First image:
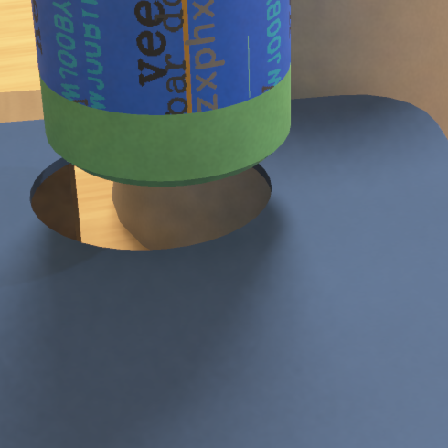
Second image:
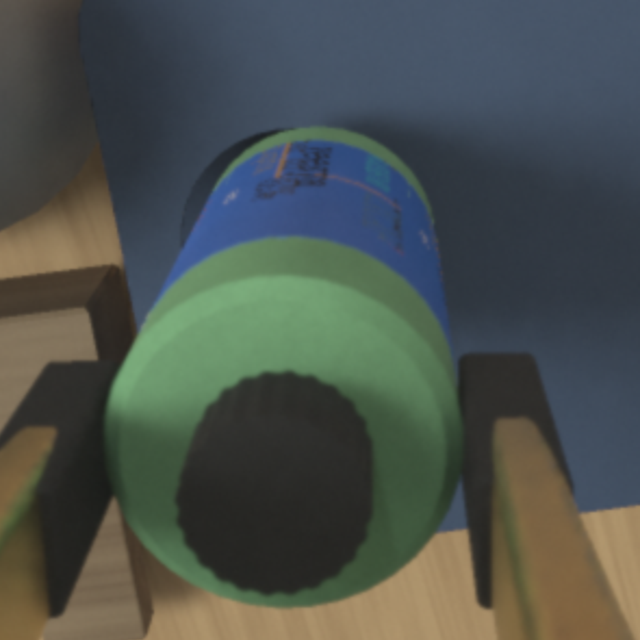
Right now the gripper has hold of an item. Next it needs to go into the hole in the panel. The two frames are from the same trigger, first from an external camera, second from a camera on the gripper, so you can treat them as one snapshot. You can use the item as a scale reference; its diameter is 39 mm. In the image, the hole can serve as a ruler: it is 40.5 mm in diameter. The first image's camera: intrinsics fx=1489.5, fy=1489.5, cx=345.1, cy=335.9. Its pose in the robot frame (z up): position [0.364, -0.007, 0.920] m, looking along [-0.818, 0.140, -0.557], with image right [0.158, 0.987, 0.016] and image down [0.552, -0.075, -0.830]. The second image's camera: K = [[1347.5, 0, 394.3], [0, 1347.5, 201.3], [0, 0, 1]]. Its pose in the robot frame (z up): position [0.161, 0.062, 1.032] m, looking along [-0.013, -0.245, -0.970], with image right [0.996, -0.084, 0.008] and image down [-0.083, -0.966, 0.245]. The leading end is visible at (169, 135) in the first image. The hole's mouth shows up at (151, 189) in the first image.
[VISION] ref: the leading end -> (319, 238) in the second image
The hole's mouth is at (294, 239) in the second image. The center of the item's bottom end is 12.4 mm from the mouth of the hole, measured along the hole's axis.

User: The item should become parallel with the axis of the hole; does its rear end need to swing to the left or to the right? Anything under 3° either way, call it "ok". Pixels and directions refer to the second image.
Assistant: ok

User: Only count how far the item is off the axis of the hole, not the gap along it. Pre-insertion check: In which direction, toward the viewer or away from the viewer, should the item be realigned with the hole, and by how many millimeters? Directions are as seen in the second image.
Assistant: Away from the viewer, 4.7 mm
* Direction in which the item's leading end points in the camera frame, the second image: [-0.01, -0.24, 0.97]

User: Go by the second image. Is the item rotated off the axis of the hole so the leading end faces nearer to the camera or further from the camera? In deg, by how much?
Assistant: 0°

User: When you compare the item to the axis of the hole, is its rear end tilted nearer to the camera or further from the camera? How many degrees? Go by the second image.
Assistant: 0°
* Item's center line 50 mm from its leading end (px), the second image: (302, 340)
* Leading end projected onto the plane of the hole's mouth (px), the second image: (322, 219)
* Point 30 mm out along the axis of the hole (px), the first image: (140, 20)
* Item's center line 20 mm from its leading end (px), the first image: (163, 17)
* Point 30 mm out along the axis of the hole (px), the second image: (282, 291)
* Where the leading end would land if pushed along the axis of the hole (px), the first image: (173, 203)
